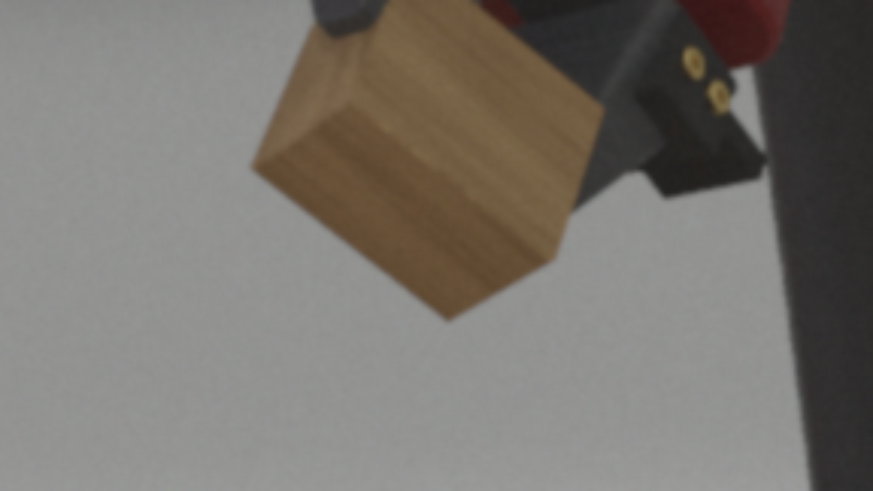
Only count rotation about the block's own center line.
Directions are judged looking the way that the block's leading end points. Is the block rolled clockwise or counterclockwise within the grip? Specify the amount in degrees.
Clockwise, 18 degrees
